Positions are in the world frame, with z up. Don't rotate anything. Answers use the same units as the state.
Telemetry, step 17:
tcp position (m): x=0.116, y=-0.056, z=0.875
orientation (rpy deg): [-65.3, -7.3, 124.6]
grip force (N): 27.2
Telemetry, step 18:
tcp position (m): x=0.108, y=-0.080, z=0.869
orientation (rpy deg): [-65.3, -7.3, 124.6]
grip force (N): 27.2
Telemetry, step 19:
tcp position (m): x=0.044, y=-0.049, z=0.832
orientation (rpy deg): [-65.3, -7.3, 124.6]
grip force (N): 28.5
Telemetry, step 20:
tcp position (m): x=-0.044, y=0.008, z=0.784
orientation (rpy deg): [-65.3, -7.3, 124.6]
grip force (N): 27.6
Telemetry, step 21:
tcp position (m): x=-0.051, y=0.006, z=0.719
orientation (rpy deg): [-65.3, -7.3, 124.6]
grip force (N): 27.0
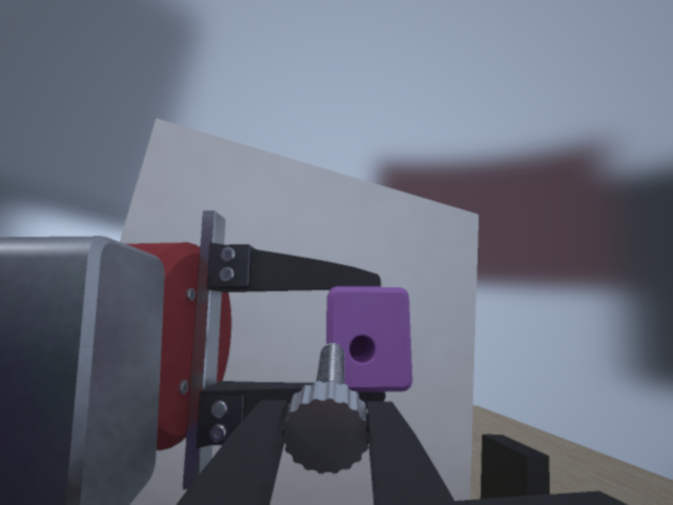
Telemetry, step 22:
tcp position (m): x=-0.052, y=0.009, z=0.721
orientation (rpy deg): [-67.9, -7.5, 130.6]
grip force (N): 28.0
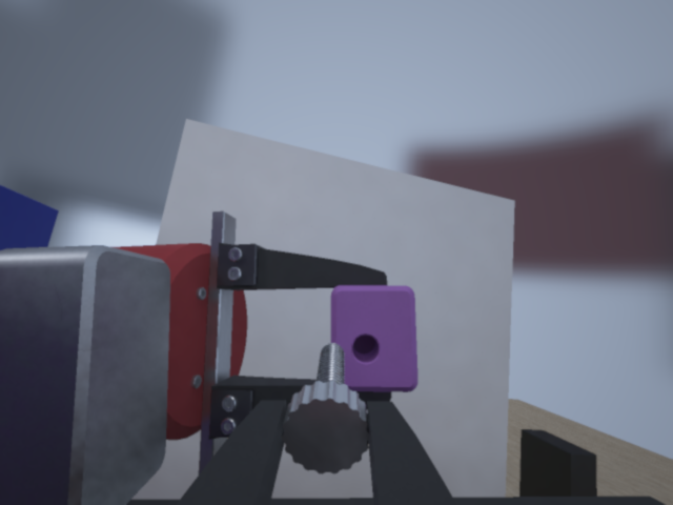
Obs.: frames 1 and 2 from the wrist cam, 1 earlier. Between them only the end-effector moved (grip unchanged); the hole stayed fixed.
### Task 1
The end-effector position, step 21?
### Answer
x=-0.051, y=0.006, z=0.719

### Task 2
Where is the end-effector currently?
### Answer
x=-0.052, y=0.009, z=0.721
